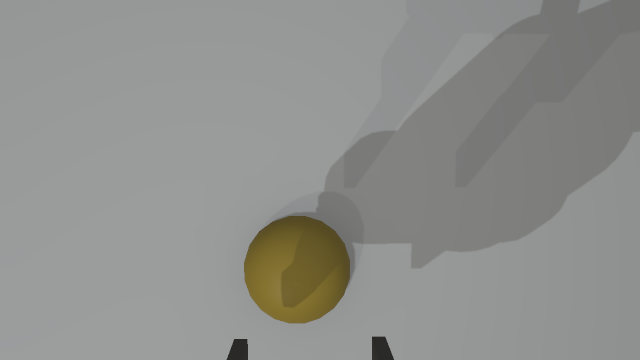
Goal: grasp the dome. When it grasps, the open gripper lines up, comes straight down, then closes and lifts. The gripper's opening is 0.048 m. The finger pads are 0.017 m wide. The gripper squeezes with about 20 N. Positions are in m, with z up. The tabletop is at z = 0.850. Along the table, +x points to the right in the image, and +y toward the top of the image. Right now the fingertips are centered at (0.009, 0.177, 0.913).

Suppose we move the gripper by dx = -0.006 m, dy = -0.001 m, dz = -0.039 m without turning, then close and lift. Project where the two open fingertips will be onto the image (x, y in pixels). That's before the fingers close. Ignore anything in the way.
(246, 318) and (346, 316)

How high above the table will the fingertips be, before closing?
0.024 m

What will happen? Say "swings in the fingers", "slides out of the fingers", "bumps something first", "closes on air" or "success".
slides out of the fingers
